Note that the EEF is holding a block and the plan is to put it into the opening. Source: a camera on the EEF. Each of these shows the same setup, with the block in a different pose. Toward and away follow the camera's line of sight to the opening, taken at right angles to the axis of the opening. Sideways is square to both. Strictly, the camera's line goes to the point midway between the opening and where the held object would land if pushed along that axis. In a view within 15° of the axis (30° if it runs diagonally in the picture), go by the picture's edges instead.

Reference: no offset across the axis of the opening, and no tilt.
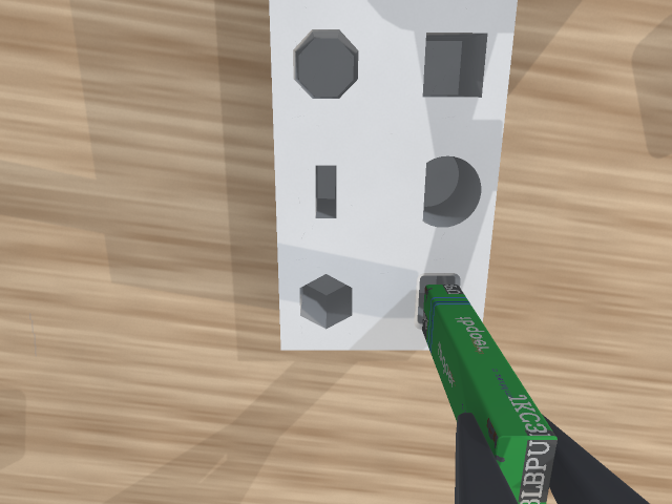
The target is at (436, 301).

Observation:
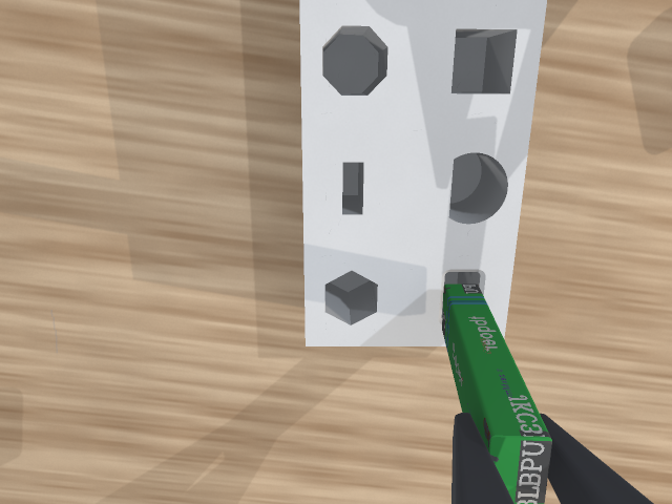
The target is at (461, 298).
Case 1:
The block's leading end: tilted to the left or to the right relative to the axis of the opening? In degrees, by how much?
5° right
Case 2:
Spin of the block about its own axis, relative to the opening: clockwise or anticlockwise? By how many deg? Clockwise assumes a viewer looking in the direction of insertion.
2° anticlockwise
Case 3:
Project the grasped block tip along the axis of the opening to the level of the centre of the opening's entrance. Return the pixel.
(455, 299)
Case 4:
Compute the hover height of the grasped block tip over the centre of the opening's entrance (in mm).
7.8

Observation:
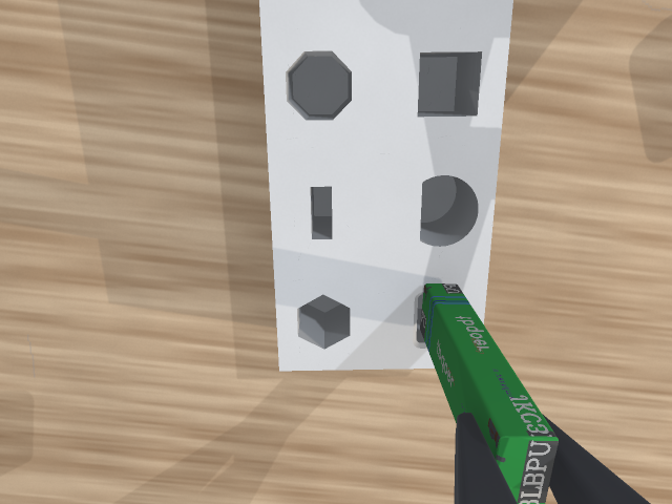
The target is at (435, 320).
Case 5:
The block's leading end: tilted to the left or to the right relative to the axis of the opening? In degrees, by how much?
0°
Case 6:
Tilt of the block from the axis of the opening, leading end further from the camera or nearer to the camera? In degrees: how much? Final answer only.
1° nearer
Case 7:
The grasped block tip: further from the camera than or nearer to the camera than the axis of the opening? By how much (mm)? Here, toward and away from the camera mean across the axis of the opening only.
5.9 mm nearer
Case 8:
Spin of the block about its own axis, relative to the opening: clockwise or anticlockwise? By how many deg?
3° clockwise
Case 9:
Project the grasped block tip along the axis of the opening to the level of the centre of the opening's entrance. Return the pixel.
(437, 305)
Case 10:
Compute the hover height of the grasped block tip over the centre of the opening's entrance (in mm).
2.6

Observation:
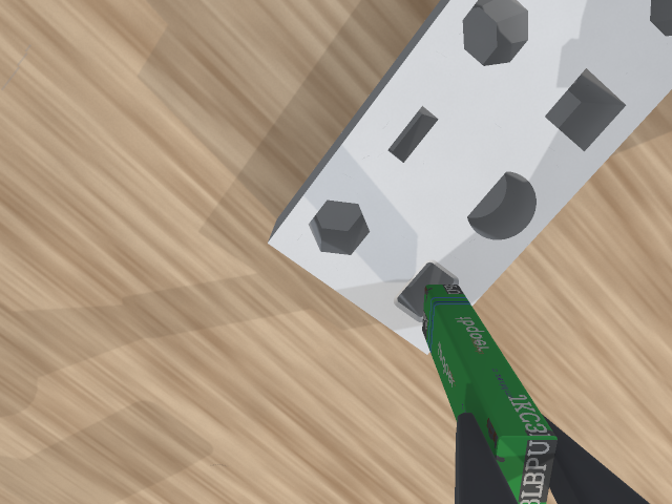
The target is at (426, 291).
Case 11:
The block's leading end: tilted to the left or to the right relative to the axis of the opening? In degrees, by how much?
0°
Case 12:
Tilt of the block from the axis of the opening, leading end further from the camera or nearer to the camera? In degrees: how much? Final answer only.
0°
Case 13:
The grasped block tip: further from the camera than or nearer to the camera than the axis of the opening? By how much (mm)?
4.3 mm further
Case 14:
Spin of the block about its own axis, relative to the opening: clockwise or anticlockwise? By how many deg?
37° anticlockwise
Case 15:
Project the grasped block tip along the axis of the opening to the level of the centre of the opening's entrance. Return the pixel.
(435, 298)
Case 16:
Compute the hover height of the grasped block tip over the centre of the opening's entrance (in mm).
10.3

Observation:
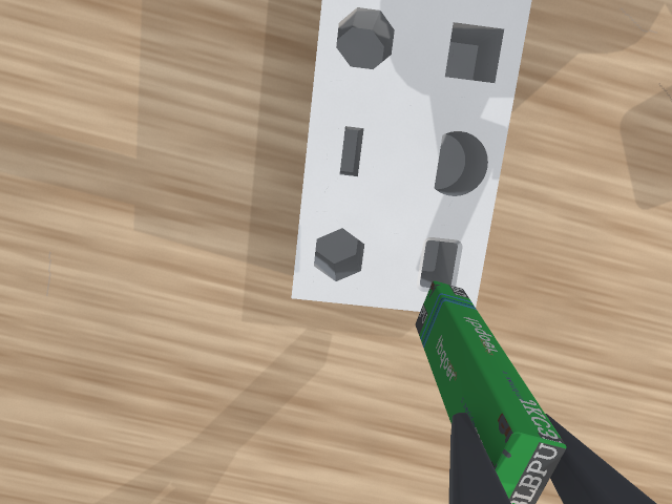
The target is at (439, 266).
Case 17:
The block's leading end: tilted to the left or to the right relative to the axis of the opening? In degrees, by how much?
1° right
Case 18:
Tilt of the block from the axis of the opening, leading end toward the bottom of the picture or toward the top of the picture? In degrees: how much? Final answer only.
7° up
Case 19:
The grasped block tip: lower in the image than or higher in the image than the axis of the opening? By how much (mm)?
9.9 mm lower
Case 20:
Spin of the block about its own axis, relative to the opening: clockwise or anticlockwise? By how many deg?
10° clockwise
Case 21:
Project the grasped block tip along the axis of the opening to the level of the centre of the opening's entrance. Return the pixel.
(424, 287)
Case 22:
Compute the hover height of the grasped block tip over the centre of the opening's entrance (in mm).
28.3

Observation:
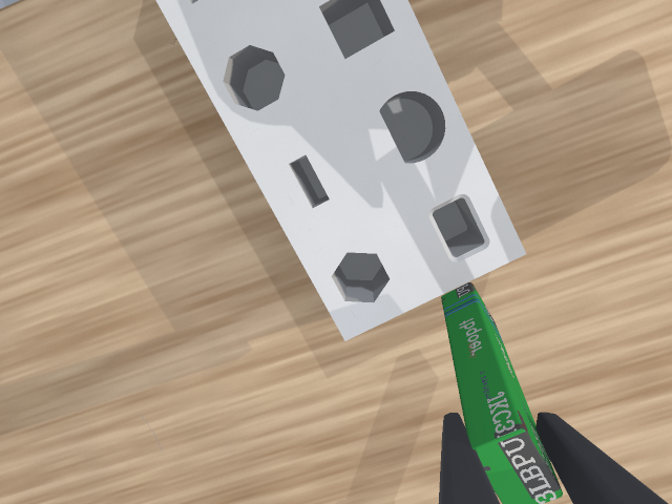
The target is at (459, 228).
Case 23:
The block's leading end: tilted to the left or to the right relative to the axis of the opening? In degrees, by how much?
5° right
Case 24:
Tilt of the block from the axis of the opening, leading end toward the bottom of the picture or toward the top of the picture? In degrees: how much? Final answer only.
6° up
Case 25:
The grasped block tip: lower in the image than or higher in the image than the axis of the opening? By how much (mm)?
29.9 mm lower
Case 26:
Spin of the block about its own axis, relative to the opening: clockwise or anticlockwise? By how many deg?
4° anticlockwise
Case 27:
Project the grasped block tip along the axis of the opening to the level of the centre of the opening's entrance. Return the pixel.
(461, 300)
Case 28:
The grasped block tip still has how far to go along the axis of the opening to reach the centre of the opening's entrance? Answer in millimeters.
Unclear from nearly end-on: probably 10 to 32 mm. A side view would settle it.

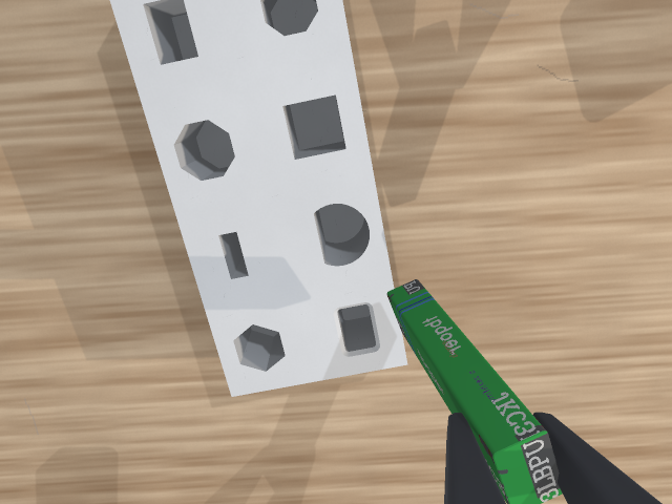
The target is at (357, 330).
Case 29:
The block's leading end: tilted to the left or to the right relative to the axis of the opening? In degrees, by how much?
9° left
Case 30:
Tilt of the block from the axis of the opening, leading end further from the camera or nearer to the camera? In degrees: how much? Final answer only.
4° nearer
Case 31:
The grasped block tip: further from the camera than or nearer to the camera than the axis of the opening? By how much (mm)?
16.5 mm nearer
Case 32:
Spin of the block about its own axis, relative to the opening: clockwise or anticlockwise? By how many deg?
11° anticlockwise
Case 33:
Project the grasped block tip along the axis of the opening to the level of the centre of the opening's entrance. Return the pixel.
(401, 284)
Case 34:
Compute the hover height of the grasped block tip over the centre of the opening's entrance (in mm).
23.5
